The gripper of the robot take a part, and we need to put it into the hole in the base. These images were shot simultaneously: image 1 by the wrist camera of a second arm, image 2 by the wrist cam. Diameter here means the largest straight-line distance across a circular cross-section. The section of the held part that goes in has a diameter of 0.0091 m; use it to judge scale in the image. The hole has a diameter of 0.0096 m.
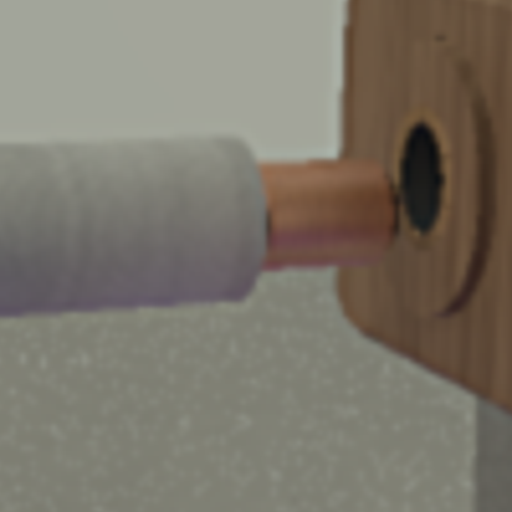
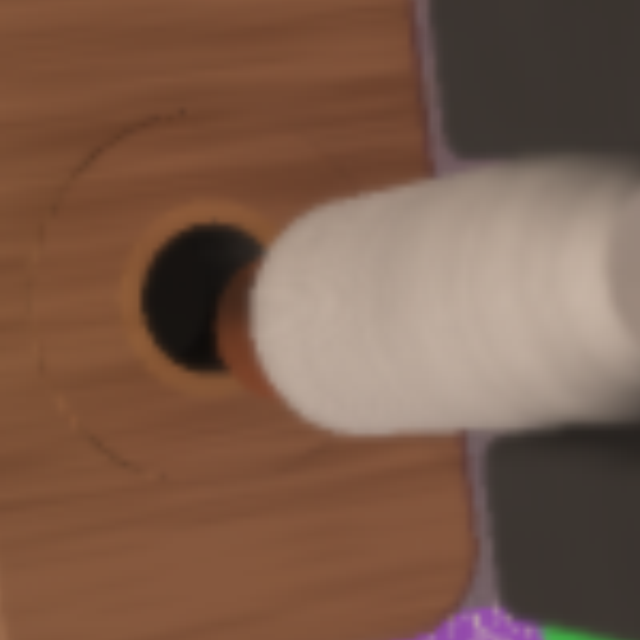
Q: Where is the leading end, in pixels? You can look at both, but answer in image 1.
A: (383, 210)

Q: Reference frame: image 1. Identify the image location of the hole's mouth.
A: (422, 177)

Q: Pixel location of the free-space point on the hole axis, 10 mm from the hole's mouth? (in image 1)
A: (312, 180)

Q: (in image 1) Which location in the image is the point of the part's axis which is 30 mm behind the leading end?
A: (50, 227)

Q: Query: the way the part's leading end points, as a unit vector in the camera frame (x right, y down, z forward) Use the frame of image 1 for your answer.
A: [0.87, 0.02, 0.48]

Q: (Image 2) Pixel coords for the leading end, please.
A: (276, 328)

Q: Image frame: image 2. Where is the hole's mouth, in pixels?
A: (213, 298)

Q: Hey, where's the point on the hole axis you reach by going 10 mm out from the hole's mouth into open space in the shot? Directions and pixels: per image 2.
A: (270, 300)

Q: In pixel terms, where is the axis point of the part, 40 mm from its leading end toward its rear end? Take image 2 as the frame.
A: (558, 289)

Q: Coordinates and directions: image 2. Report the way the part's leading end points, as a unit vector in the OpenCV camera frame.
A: [-0.33, 0.05, 0.94]

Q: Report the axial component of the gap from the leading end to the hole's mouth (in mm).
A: 2.4 mm

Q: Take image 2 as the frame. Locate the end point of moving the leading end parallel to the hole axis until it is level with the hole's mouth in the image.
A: (262, 328)

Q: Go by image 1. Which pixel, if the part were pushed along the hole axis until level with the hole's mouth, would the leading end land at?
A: (410, 209)

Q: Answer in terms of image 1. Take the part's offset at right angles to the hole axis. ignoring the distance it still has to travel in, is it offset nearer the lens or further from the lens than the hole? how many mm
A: further from the lens, 2.8 mm

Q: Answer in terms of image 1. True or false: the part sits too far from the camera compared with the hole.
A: True

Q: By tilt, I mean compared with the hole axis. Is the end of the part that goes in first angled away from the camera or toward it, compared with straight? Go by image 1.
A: away
